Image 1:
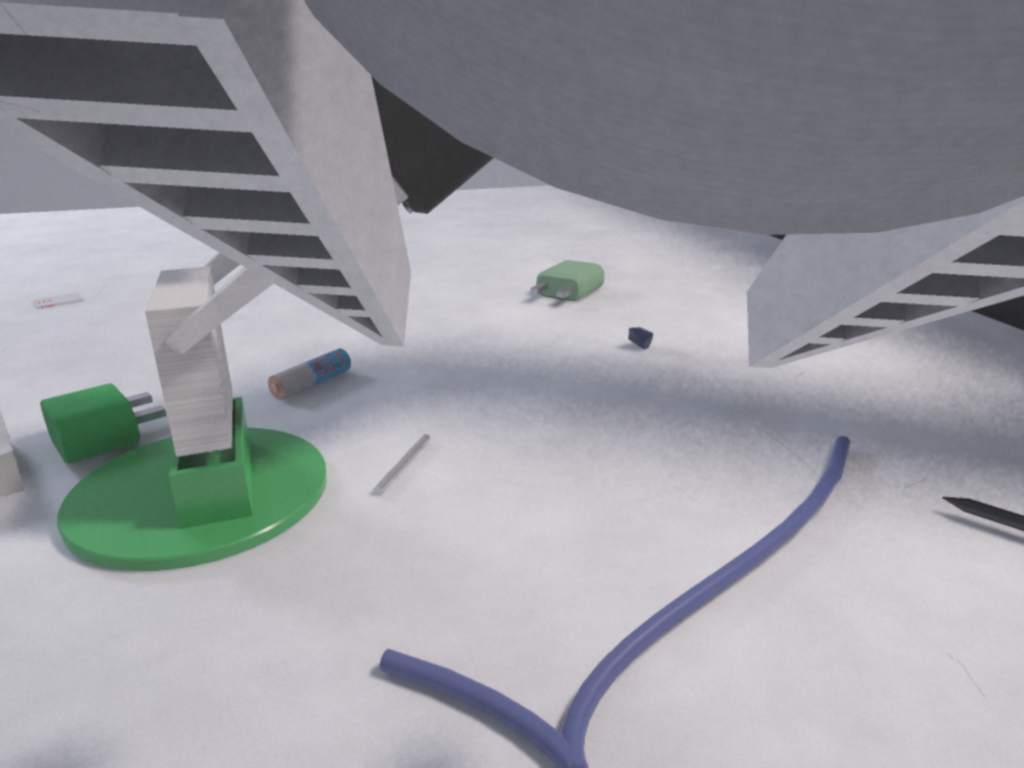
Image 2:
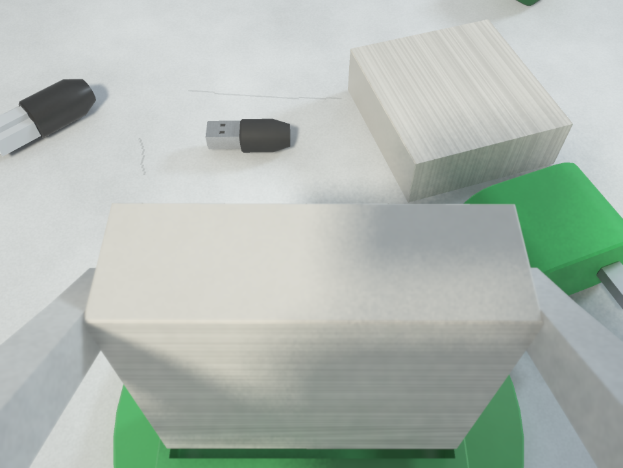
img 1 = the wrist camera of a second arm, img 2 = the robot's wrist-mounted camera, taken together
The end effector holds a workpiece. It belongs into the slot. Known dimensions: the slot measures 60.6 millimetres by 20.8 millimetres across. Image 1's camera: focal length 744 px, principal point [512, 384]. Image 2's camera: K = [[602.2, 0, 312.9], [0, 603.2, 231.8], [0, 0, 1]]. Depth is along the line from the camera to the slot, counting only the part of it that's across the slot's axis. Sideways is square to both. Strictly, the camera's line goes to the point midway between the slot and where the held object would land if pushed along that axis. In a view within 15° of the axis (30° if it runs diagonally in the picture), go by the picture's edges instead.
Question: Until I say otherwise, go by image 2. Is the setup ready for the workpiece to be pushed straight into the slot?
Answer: Yes. It's lined up and straight, so slide it straight in.
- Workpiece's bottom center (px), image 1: [207, 420]
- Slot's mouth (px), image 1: [209, 431]
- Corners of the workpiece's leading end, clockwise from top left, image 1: [186, 396], [232, 390], [231, 448], [176, 457]
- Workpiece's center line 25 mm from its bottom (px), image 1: [196, 364]
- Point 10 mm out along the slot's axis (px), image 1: [204, 409]
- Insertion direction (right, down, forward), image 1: [0.01, 0.92, 0.40]
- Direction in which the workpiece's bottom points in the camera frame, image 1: [0.02, 0.92, 0.39]
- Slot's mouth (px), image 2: [312, 409]
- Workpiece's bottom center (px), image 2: [311, 402]
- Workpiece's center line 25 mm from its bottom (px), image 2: [312, 354]
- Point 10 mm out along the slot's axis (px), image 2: [312, 393]
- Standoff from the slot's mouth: 5 mm
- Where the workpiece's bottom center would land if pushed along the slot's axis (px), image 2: [312, 410]
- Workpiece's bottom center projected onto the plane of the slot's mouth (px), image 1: [209, 431]
